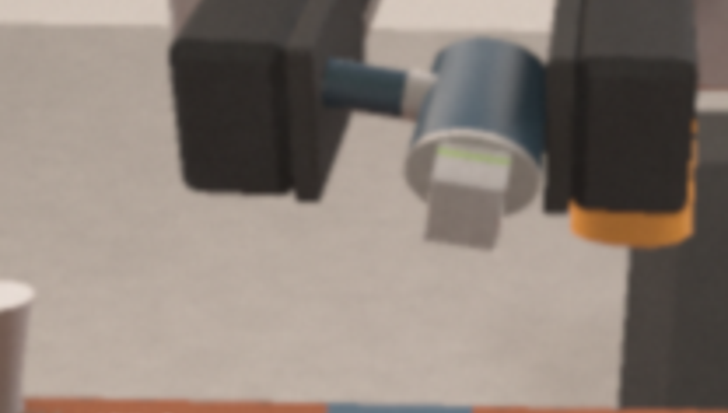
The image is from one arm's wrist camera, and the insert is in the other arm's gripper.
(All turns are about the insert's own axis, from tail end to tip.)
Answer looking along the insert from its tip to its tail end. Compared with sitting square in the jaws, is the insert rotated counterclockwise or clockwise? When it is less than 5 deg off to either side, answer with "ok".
Clockwise
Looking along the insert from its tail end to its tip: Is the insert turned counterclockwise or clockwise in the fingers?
Counterclockwise
